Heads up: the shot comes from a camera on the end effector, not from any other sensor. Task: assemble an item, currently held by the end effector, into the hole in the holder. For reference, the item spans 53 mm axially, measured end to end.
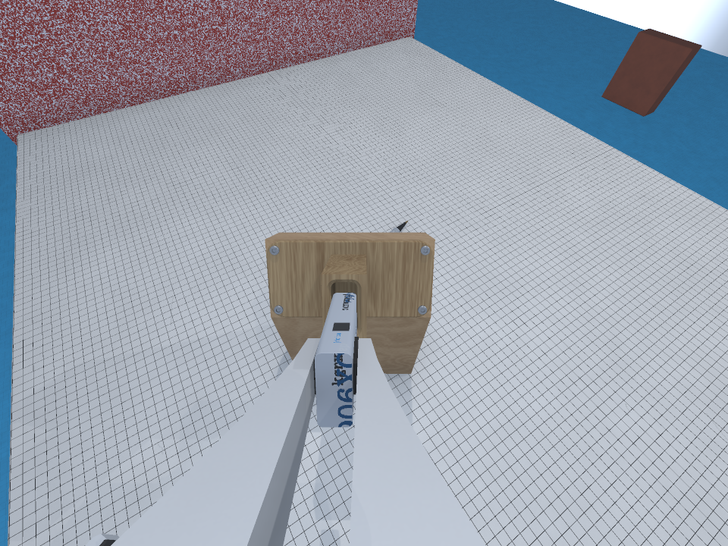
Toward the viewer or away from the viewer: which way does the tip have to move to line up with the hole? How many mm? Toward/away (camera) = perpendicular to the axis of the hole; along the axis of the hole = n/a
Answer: away, 0.3 mm

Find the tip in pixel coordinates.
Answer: (345, 318)

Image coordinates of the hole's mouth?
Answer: (344, 309)

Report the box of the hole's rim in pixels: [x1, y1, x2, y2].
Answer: [330, 283, 357, 334]

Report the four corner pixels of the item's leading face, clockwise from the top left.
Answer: (332, 292), (356, 292), (356, 342), (334, 342)

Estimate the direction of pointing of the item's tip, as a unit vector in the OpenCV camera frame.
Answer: [0.00, -0.24, 0.97]

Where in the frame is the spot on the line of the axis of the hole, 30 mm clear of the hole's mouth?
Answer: (339, 337)

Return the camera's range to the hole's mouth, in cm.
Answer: 15.2 cm

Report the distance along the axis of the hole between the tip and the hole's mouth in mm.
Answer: 11.1 mm

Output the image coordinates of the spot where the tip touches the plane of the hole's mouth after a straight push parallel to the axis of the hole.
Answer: (346, 309)
